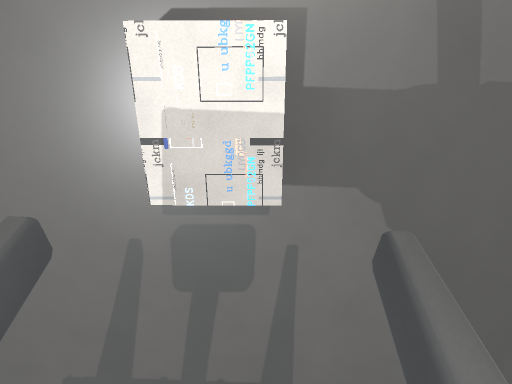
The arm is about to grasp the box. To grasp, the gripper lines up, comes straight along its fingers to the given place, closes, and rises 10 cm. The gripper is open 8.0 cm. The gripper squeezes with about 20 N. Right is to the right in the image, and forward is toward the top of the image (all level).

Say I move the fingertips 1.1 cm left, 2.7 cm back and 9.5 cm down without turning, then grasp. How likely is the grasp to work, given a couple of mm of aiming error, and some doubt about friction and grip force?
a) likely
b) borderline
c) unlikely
b

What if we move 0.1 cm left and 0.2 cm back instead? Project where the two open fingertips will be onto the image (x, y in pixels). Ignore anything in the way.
[42, 241] and [370, 254]

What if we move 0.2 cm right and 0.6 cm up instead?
[39, 249] and [393, 263]
